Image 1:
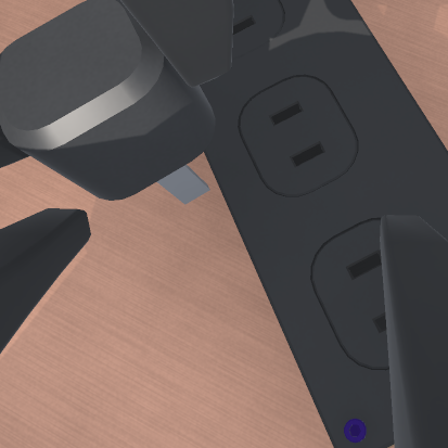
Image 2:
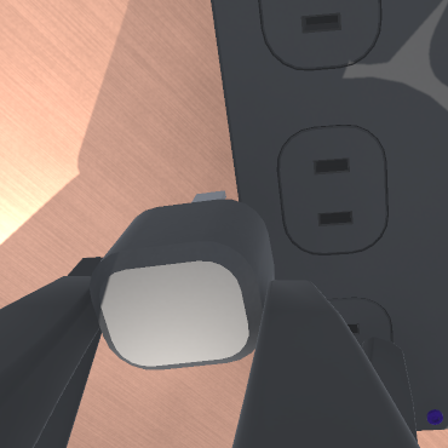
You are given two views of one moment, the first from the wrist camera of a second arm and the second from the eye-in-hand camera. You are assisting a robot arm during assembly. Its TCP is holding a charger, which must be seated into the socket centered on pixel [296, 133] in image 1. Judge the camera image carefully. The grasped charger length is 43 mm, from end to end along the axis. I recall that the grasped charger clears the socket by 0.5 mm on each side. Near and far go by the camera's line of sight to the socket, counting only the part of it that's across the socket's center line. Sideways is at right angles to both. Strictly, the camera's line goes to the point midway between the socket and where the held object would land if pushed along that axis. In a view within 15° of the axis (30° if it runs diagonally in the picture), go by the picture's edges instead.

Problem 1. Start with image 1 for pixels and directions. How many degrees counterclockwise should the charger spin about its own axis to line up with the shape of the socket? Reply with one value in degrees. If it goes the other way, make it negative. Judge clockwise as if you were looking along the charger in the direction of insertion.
-3
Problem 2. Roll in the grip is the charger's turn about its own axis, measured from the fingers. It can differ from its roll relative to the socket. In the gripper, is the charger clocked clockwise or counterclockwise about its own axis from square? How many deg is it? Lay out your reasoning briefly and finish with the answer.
Across its tip, its midline runs from (173, 180) to (198, 165)
Square in the fingers, that would run from (173, 178) to (199, 167)
So it's rolled about 9° counterclockwise
Answer: counterclockwise, 9 degrees
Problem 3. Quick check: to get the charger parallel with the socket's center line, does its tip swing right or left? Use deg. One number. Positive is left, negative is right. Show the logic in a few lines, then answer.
Tip at (186, 172)
30 mm back along its center line: (112, 104)
If it were straight, that would be at (113, 104)
The difference has a component of 1.1 px left
At about 5.88 px/mm, that's 1.1 / 5.88 = 0.2 mm
Its rear end leans asin(0.2 / 30) = 0° that way
Answer: 0
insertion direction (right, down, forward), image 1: [0.16, 0.33, 0.93]
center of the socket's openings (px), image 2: (333, 193)
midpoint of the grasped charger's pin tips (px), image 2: (217, 222)
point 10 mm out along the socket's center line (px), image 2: (334, 207)
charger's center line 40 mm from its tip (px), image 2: (178, 307)
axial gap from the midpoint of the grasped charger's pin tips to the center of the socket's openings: 9.6 mm
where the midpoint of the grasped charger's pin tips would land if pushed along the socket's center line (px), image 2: (223, 207)
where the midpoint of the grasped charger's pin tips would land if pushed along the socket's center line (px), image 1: (202, 188)
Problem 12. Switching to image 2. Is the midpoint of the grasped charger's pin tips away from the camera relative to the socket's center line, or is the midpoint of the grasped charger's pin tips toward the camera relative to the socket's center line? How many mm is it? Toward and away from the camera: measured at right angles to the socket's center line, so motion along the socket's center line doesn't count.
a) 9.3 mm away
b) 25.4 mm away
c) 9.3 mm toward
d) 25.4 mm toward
a
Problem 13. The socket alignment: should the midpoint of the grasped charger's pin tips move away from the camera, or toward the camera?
toward
